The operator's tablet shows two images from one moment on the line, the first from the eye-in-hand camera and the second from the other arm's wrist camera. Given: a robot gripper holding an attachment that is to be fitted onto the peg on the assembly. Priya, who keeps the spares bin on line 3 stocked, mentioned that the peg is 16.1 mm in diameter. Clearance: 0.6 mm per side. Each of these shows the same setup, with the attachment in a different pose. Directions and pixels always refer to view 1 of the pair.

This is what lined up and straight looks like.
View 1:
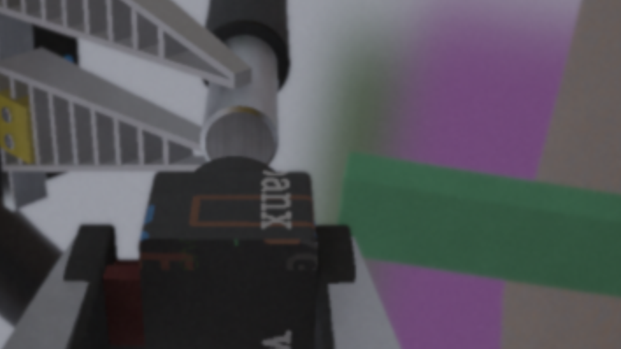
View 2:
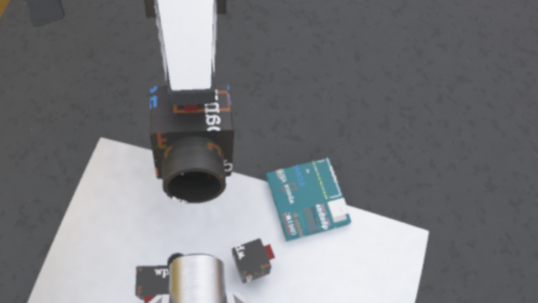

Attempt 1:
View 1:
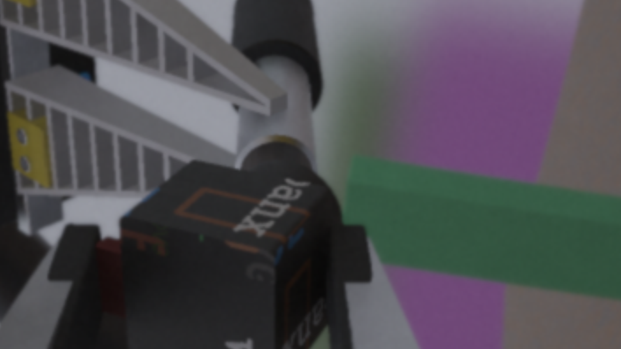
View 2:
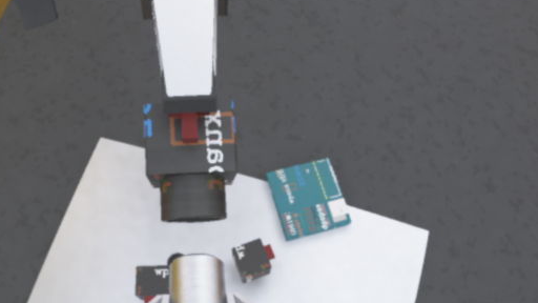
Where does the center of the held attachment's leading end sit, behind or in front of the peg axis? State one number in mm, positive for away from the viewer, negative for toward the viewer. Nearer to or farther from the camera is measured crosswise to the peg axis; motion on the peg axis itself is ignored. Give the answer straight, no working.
0

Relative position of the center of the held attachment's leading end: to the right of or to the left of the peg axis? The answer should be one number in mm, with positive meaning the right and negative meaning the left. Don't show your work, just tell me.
2

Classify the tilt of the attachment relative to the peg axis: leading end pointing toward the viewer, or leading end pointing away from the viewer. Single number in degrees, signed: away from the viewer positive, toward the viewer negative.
1

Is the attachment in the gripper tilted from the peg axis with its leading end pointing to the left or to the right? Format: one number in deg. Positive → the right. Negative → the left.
25

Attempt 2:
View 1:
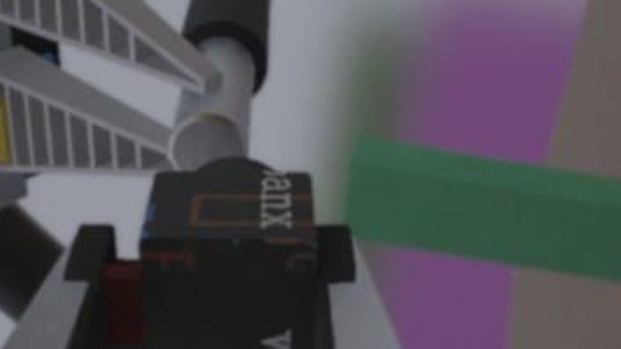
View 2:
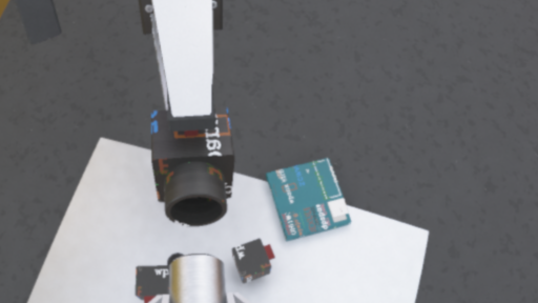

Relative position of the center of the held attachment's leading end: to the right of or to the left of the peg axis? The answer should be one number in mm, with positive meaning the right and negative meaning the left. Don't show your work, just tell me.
6

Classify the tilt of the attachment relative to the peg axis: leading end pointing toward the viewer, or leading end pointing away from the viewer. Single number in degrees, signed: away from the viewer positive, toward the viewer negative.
2

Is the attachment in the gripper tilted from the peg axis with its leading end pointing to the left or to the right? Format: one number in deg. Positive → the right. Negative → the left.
0

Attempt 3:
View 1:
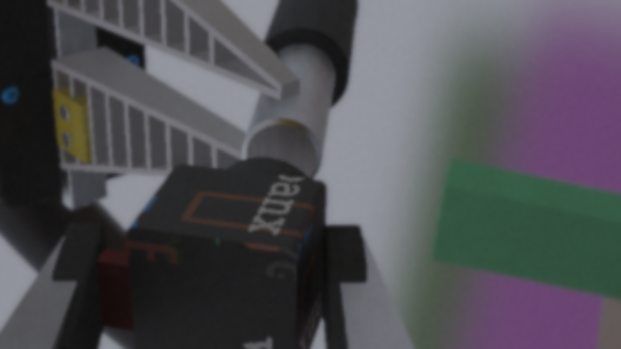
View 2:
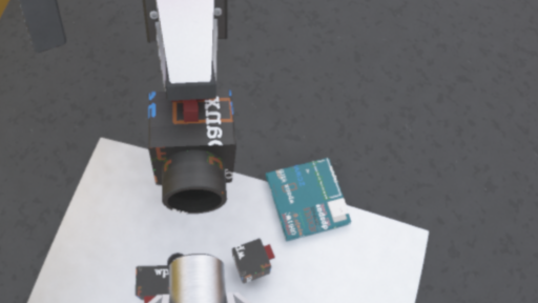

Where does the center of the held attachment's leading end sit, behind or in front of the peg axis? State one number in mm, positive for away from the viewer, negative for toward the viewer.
0

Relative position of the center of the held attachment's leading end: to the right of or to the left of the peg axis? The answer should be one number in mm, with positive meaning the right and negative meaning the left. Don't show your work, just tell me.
0

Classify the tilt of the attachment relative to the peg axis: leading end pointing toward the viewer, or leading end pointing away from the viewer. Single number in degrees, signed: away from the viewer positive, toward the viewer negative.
-2

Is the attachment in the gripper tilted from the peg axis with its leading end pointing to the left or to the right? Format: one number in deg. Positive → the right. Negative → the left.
7

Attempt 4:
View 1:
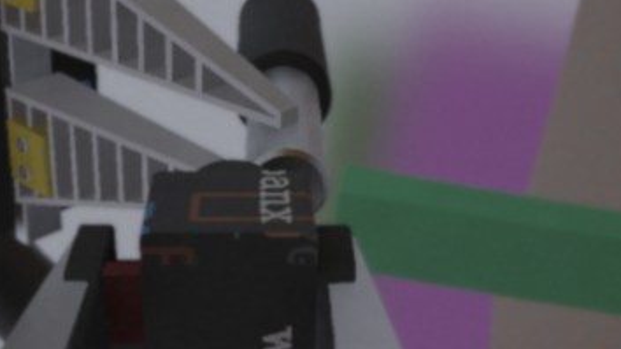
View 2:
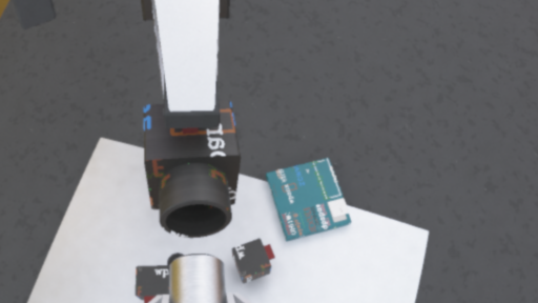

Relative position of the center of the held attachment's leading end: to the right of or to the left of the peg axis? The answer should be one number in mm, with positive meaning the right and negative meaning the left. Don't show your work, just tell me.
-10

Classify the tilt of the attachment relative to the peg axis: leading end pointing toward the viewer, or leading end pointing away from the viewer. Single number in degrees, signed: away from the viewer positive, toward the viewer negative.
2

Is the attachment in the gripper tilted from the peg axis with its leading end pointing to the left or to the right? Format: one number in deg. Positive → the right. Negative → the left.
-1
